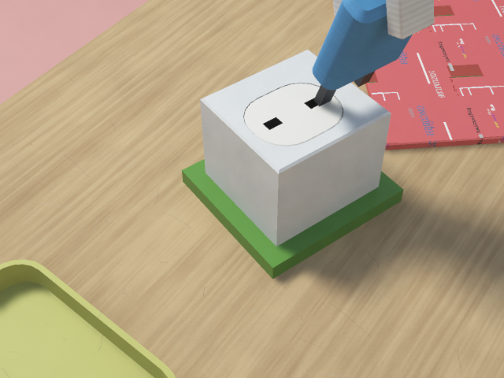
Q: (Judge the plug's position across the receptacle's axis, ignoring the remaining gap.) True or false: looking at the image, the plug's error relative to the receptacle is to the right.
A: True
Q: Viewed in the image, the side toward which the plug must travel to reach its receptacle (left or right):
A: Left
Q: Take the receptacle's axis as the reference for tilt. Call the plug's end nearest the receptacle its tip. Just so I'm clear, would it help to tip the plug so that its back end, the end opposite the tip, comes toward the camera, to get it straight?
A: No
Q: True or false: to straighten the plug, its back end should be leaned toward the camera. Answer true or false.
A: false
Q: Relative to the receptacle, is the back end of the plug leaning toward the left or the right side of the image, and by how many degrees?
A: Toward the right side, 13 degrees
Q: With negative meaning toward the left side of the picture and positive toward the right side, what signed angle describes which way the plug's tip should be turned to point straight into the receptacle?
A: +13°
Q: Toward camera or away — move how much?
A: 15 mm toward the camera.
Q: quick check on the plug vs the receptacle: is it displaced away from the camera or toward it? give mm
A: away from the camera, 15 mm
